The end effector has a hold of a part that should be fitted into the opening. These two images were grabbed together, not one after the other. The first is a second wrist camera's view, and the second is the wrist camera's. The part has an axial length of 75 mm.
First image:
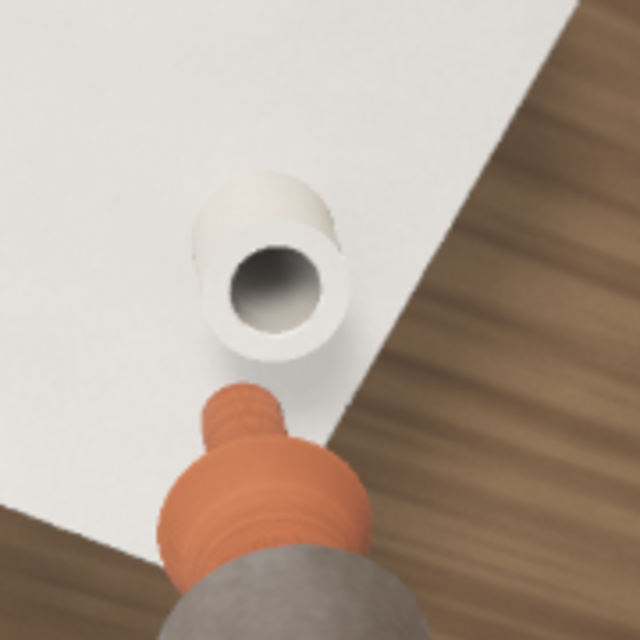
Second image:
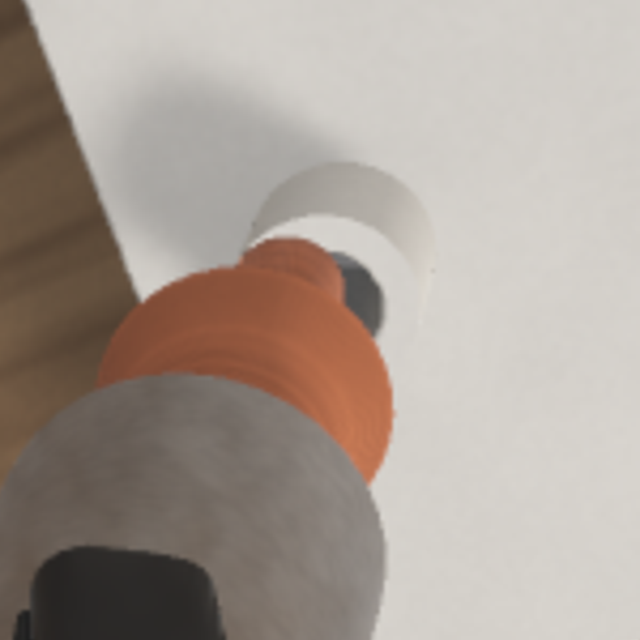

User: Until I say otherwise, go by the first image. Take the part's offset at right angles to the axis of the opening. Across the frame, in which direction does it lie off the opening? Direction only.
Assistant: left

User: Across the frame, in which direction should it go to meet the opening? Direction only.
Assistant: right

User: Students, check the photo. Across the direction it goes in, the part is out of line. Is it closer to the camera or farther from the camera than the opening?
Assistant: Farther
